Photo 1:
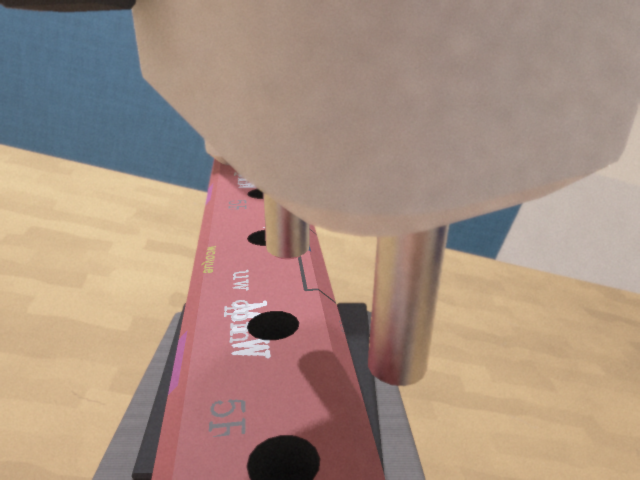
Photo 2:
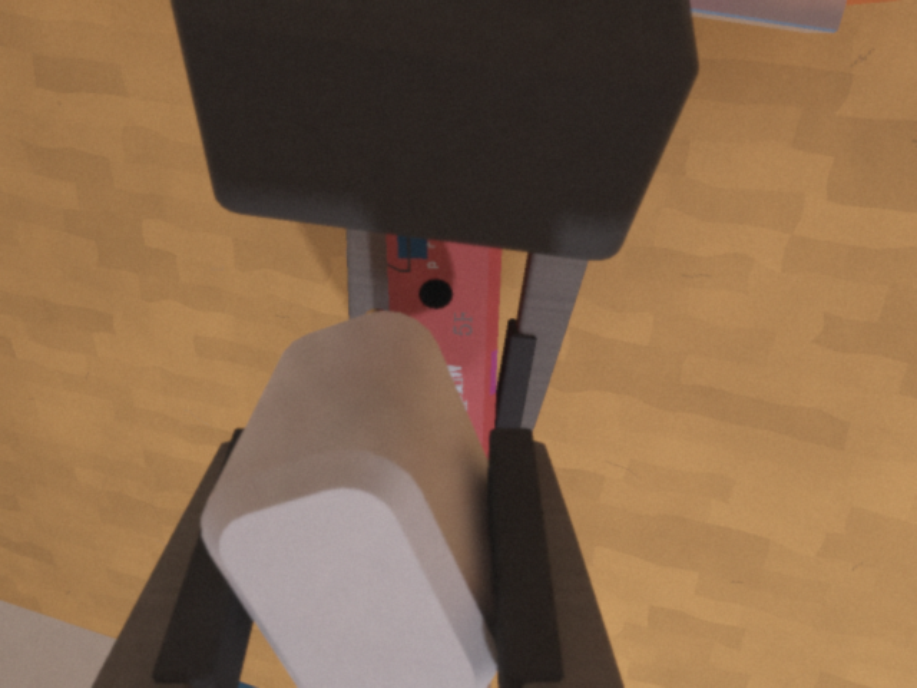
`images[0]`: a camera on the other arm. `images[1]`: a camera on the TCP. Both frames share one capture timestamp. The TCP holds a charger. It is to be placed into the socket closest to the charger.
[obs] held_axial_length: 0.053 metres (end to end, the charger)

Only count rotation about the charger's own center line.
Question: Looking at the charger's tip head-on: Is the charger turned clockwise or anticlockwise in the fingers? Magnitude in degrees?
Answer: 21° clockwise

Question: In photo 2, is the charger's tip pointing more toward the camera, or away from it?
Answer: Away

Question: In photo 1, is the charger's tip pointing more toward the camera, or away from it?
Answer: Away
